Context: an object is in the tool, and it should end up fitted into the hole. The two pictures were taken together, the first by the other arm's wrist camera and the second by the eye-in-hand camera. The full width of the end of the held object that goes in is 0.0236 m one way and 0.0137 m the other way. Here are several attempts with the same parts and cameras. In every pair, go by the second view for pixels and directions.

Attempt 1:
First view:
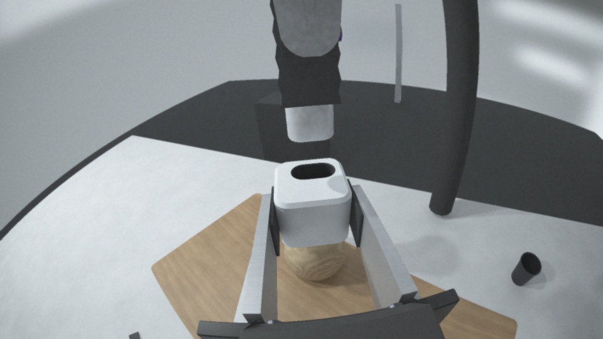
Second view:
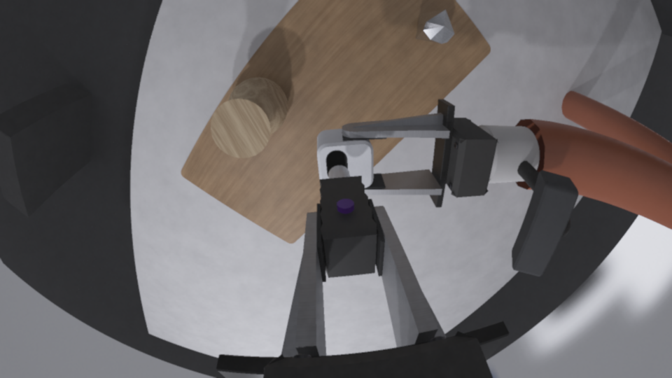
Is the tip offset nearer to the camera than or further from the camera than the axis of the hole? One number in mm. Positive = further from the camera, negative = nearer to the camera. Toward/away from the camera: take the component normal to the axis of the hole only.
0
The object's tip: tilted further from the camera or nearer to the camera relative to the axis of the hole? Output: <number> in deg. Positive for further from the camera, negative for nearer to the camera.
0
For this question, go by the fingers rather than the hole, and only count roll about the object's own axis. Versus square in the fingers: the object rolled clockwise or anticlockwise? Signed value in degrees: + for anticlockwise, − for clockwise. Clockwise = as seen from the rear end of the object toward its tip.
0
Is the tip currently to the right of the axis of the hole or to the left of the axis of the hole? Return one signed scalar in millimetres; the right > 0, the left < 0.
0
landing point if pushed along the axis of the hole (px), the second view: [337, 166]

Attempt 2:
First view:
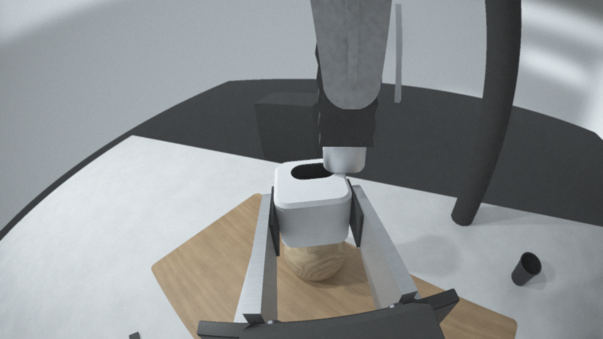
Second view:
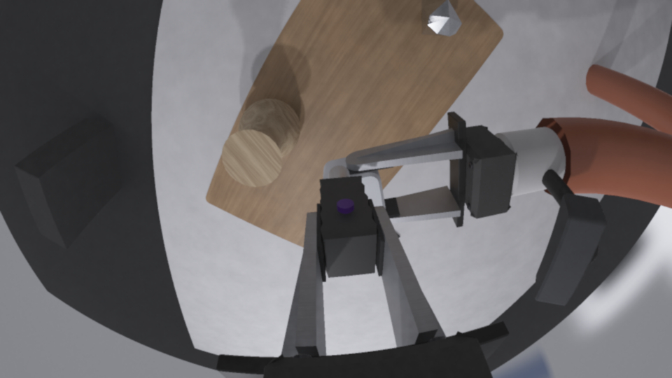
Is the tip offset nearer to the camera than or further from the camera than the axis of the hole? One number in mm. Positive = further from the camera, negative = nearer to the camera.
-17
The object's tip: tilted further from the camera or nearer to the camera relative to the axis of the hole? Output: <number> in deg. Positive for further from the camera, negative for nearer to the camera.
+1
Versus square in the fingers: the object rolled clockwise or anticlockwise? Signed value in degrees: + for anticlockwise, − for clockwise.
0
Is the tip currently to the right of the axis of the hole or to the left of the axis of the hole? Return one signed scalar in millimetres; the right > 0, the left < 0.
-3
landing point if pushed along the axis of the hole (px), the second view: [339, 179]

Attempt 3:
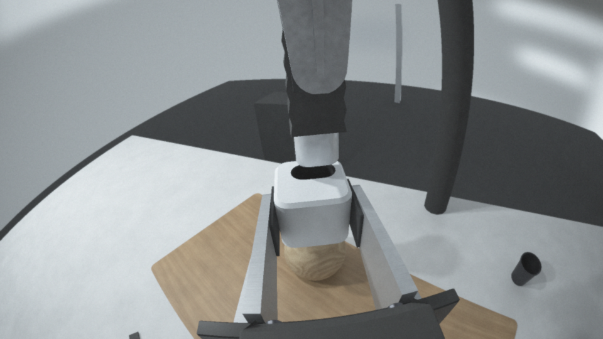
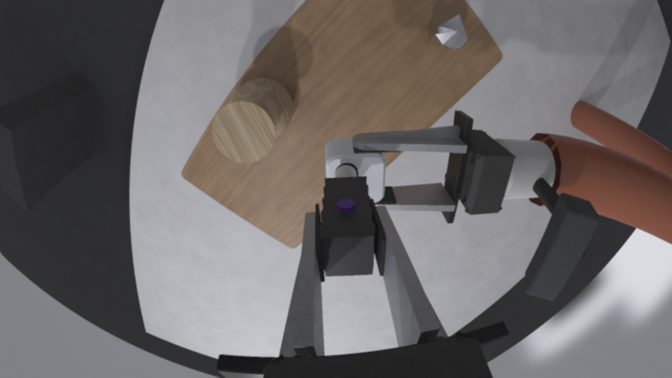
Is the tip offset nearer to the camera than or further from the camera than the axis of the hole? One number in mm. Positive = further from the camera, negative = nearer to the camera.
-3
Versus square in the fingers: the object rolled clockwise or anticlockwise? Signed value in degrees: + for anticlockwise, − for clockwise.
0
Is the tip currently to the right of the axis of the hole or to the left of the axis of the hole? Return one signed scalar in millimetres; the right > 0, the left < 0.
-1
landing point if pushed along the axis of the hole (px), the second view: [345, 176]

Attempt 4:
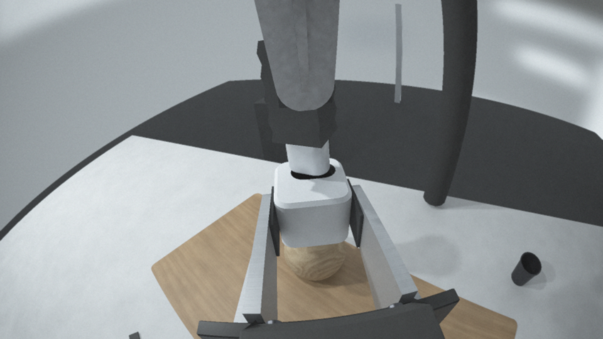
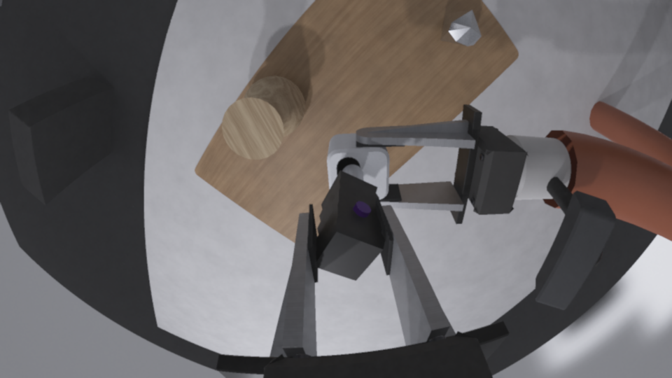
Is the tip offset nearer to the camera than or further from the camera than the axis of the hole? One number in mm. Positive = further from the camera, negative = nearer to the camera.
+2
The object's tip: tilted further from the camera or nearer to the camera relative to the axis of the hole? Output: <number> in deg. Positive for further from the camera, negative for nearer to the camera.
-2
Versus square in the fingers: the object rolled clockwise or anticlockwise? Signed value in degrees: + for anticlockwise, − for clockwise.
-29
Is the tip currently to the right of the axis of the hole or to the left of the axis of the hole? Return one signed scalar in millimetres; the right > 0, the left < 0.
0
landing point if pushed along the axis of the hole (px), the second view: [349, 177]
